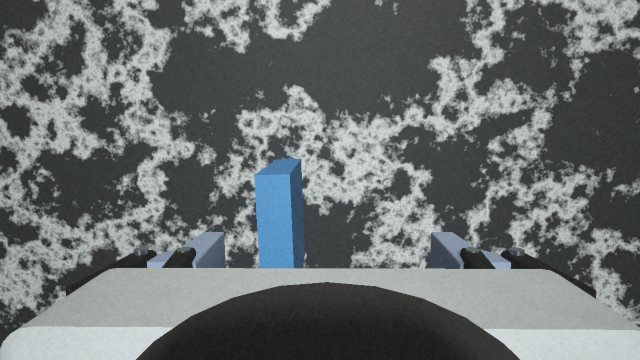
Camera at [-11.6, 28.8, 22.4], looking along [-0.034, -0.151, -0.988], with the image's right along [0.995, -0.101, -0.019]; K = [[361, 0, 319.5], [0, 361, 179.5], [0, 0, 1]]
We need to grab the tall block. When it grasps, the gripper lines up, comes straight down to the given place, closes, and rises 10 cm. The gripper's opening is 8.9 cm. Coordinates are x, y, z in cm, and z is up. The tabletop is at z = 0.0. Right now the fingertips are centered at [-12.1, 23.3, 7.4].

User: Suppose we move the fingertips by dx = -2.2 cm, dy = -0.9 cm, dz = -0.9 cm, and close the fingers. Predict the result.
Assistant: It's held firmly, and lifts cleanly.
